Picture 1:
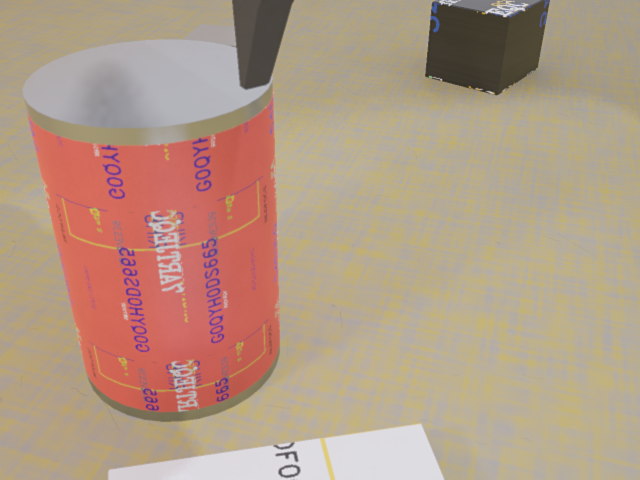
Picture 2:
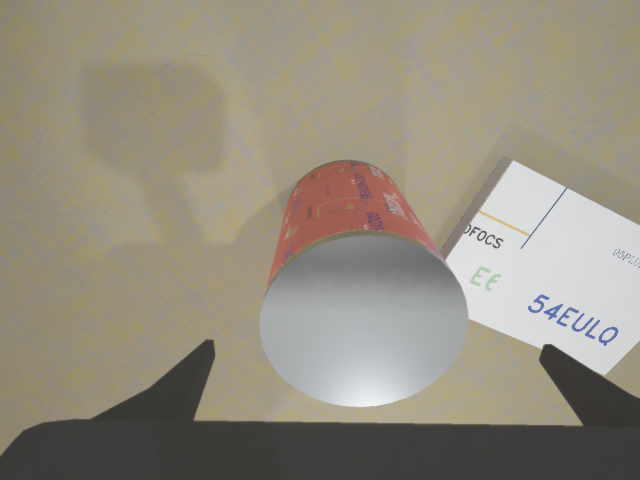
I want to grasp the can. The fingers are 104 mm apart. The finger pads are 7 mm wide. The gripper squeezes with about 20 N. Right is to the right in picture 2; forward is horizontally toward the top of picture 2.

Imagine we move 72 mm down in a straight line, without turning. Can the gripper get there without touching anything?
No.
